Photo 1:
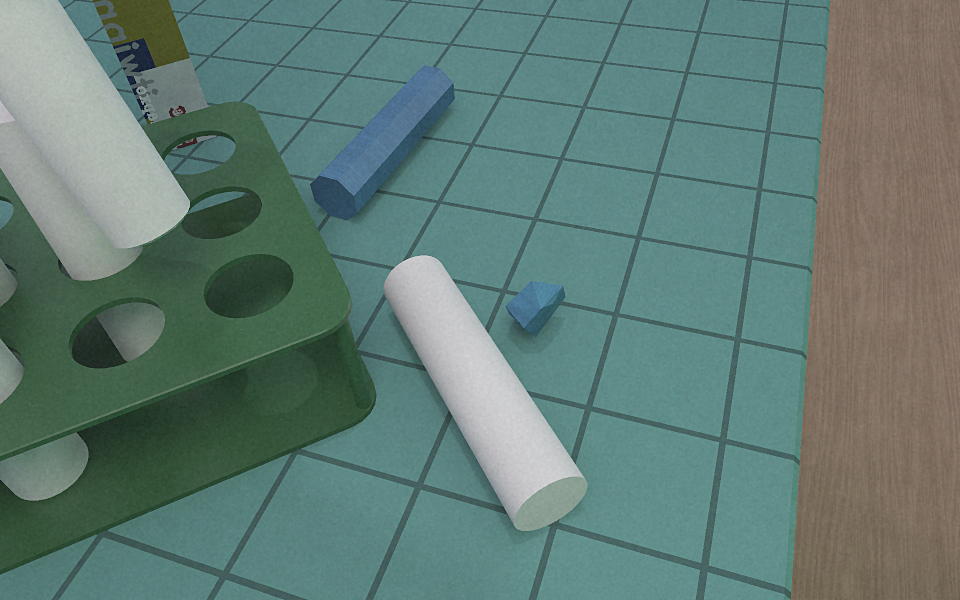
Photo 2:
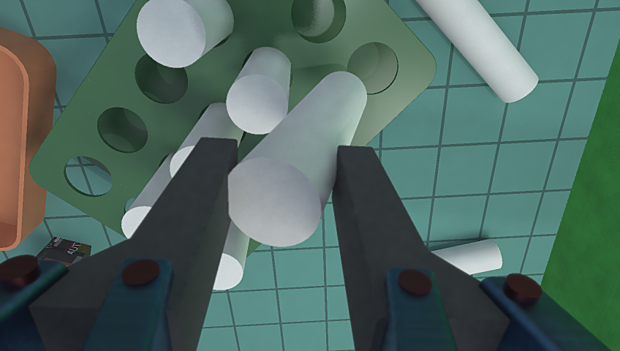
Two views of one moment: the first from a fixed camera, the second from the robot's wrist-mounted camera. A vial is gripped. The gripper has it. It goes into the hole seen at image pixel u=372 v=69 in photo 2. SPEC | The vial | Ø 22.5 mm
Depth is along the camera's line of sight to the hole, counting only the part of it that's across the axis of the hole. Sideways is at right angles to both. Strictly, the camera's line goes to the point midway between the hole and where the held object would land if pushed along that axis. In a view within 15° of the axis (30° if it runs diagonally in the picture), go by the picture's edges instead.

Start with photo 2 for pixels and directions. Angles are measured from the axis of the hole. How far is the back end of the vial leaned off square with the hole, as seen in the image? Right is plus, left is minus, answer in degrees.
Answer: -12°

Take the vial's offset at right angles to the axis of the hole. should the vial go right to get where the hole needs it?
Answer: yes

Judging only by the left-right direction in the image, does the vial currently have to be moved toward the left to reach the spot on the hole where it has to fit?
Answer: No

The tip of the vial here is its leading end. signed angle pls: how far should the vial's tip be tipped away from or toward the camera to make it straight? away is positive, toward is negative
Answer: -10°

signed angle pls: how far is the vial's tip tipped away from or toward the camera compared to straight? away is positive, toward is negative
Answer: +10°
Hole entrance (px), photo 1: (248,284)
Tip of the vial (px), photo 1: (152,224)
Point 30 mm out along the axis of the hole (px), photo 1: (215,203)
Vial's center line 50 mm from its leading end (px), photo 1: (25,45)
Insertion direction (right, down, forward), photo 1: [0.06, 0.68, 0.73]
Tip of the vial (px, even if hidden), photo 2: (341,96)
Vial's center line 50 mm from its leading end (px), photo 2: (316,134)
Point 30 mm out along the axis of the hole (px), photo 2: (385,84)
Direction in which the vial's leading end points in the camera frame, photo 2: [0.24, -0.43, 0.87]
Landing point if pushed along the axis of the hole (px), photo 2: (336,83)
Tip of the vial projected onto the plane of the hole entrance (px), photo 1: (183,287)

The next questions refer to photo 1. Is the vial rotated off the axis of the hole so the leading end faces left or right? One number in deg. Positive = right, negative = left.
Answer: 9

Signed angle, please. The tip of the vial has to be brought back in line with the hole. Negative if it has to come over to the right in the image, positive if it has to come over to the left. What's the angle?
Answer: 9°
